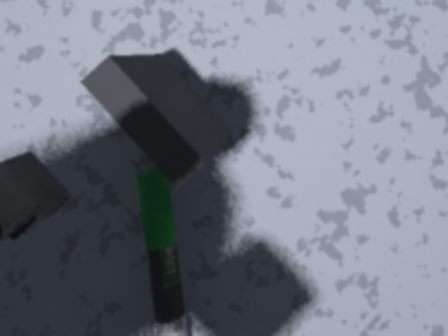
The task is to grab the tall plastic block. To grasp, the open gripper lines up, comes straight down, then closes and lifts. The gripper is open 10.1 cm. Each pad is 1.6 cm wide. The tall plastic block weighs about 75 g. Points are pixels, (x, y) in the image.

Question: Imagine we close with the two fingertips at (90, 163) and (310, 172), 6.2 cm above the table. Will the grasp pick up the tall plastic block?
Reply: No
